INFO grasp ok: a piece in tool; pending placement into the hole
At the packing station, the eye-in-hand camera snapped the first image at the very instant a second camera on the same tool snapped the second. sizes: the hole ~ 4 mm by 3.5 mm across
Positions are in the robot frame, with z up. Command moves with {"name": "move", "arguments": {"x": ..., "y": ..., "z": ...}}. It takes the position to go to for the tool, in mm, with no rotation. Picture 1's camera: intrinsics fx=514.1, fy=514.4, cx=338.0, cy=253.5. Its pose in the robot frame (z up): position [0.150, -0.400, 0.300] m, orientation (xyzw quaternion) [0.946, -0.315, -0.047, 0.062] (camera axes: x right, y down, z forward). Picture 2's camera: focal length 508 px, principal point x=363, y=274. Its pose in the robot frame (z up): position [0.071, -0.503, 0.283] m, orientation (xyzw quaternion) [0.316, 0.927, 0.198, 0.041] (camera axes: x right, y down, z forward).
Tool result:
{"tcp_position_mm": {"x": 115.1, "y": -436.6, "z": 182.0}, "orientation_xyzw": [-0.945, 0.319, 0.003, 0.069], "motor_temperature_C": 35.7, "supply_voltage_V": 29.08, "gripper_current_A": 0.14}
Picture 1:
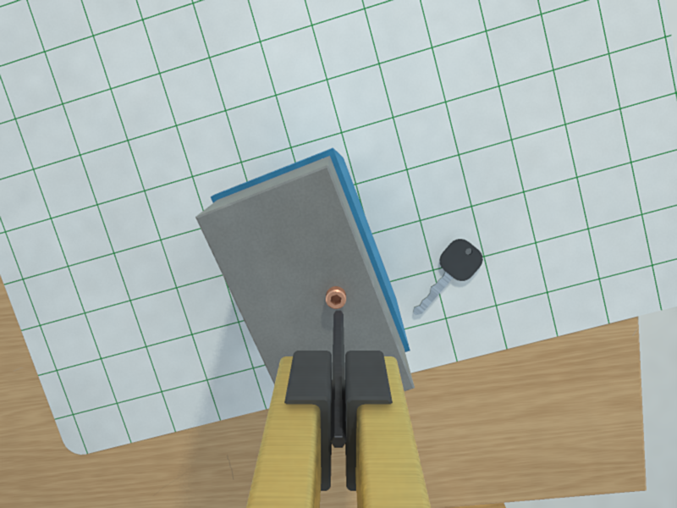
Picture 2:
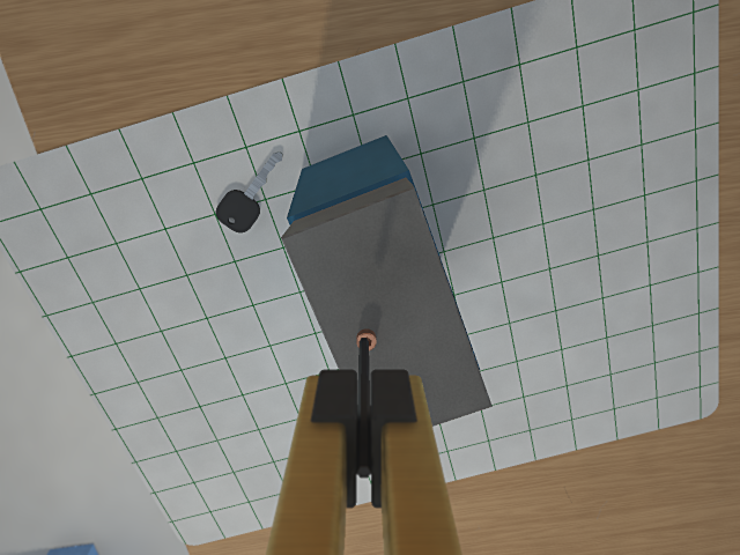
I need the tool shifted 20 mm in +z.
{"name": "move", "arguments": {"x": 115.1, "y": -436.6, "z": 202.0}}
